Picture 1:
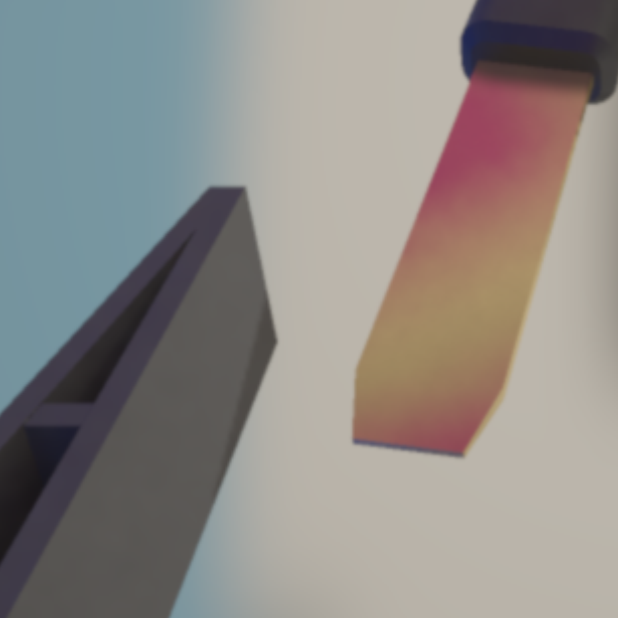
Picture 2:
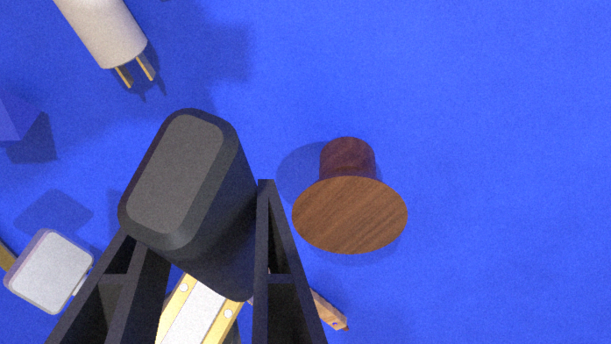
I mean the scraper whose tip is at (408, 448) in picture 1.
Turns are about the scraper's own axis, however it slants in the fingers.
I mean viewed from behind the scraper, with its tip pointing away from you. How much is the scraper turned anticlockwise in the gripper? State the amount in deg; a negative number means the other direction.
-25
